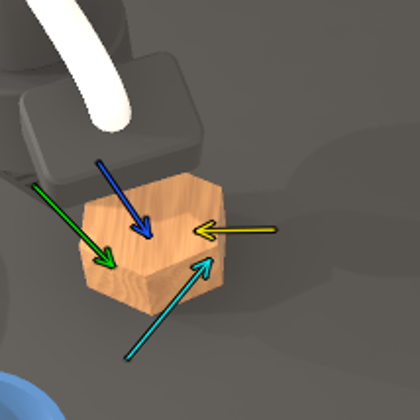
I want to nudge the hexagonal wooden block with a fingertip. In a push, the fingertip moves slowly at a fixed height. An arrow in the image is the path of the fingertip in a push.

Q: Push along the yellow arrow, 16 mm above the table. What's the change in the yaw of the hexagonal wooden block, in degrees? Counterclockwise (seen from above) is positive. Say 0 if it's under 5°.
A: 0
